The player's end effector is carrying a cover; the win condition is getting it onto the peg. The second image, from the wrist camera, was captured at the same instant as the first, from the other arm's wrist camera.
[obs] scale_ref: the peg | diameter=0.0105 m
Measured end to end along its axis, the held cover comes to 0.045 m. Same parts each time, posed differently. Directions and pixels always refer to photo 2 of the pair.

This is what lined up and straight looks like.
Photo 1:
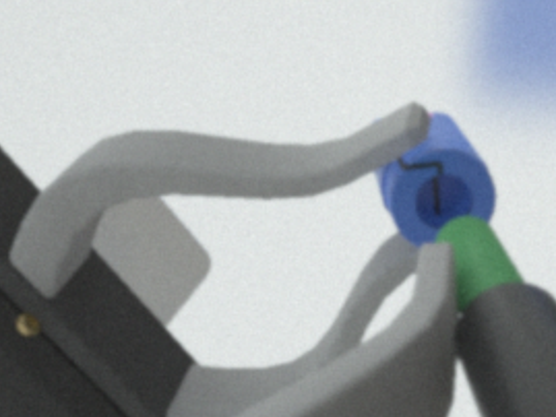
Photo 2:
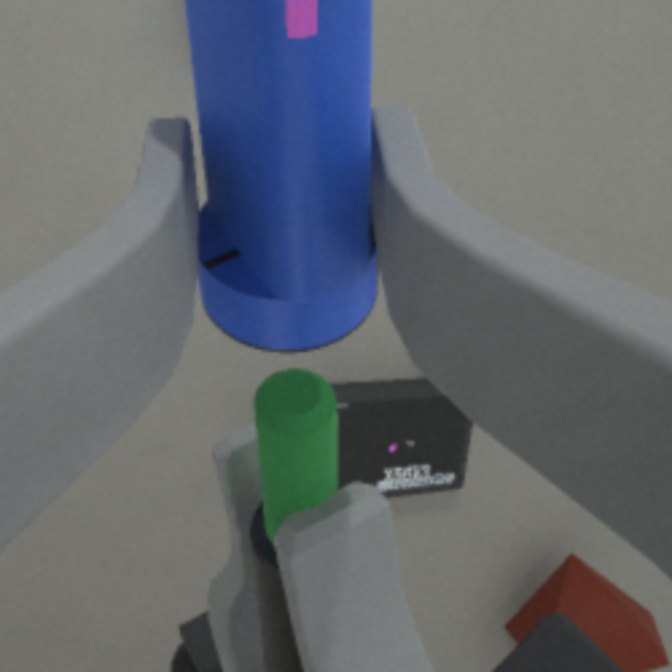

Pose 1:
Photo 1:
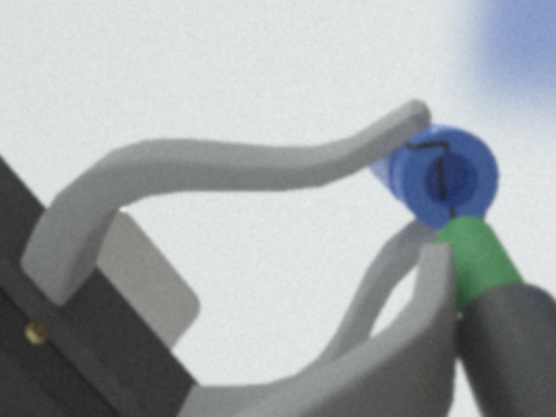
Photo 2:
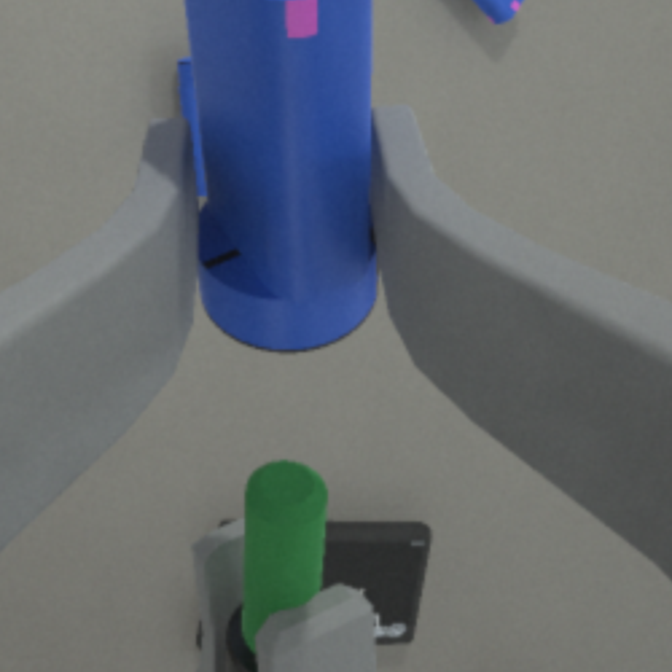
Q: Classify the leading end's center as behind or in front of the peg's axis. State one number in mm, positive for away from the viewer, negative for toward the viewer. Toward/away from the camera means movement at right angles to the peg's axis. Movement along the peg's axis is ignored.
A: 3
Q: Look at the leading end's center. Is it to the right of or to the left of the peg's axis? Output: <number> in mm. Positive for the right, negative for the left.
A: -1
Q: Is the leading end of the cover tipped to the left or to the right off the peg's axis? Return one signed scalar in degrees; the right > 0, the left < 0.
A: 4

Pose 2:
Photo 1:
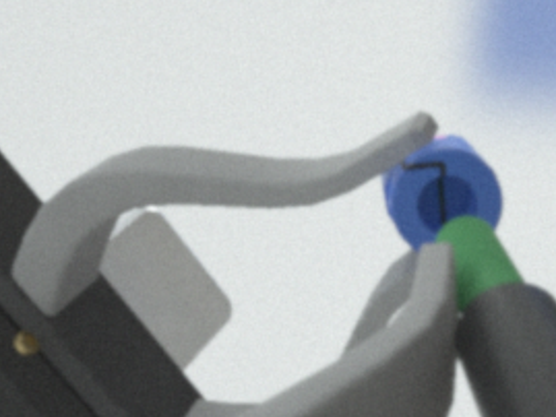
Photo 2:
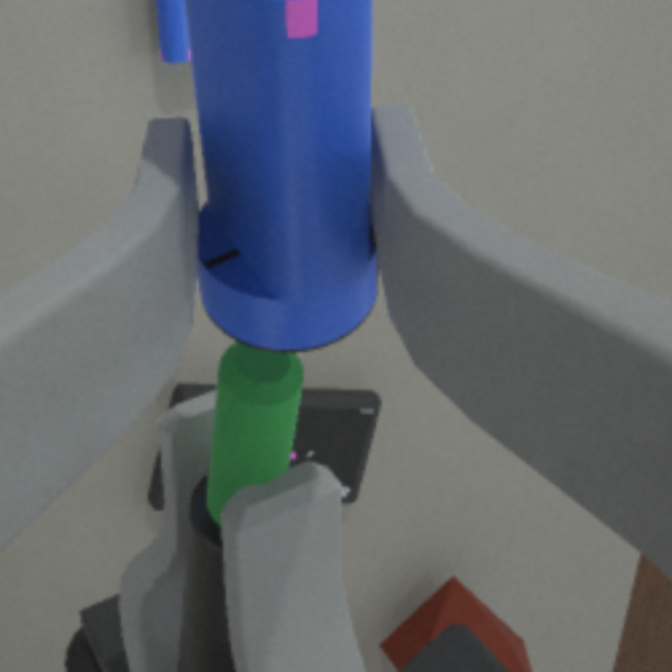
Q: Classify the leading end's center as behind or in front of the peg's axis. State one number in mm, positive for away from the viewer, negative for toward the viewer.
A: 1
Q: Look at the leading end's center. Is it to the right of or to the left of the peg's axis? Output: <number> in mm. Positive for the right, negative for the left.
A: 2
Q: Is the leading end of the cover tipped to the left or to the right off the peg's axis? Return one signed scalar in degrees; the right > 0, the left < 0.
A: 8

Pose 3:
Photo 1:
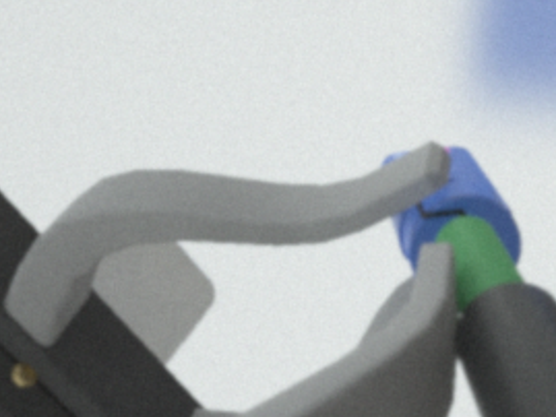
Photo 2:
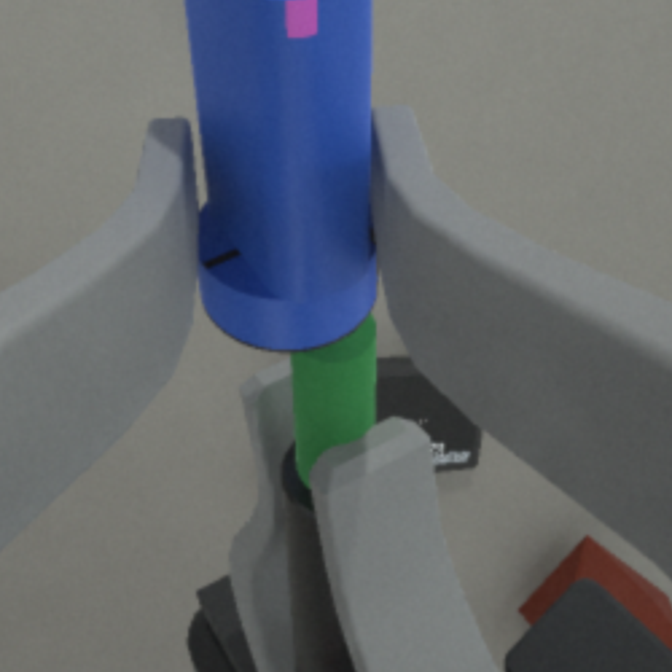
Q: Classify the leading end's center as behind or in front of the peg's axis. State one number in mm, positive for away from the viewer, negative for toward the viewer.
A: -1
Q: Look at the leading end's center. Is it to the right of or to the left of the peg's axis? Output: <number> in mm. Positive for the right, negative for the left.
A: -5
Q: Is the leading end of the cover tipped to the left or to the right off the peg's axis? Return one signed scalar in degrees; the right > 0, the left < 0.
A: 0

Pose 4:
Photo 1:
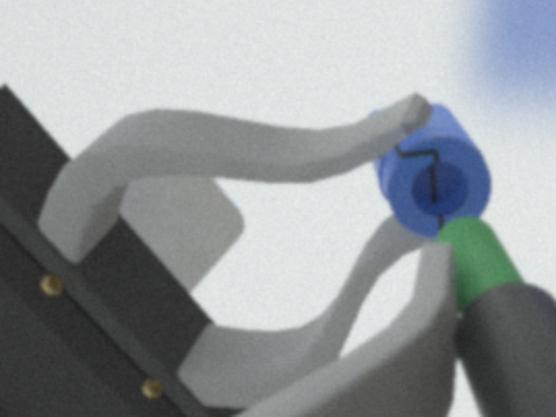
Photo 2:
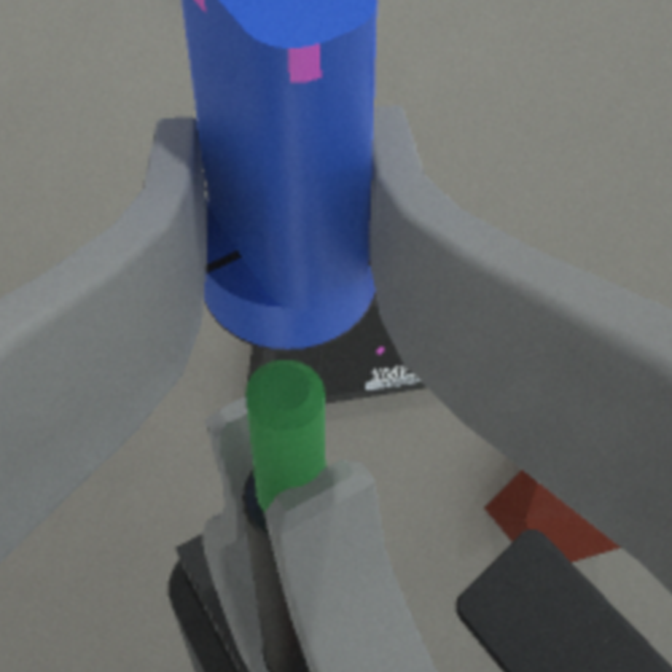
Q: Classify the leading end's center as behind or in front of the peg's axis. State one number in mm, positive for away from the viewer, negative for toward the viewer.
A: 1
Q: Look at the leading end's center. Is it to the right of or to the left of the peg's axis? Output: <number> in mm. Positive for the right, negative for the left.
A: 1
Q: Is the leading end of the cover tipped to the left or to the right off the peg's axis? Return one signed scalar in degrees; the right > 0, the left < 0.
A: 0

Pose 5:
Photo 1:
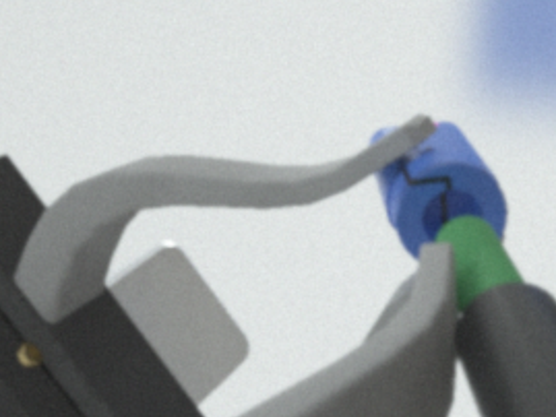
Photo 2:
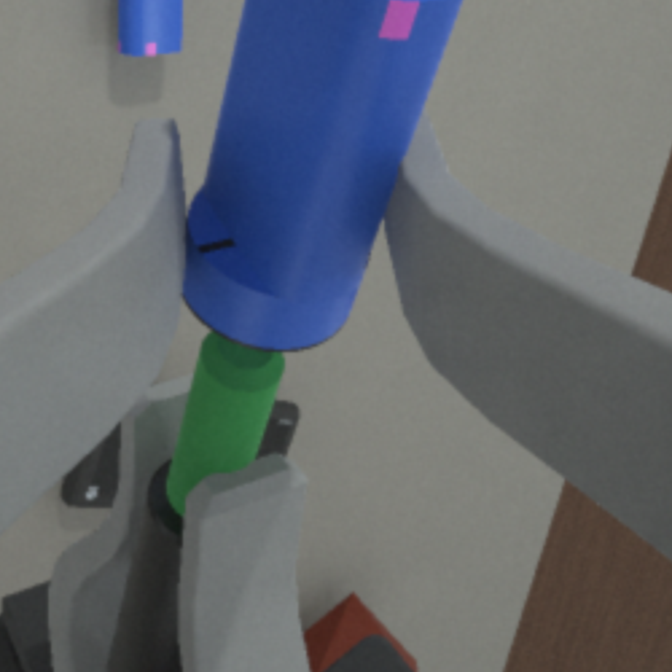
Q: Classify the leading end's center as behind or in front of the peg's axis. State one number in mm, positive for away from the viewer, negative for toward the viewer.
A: 0
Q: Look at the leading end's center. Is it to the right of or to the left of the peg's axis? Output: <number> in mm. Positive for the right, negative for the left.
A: 0
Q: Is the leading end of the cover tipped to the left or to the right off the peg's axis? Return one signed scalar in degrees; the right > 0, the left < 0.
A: 0
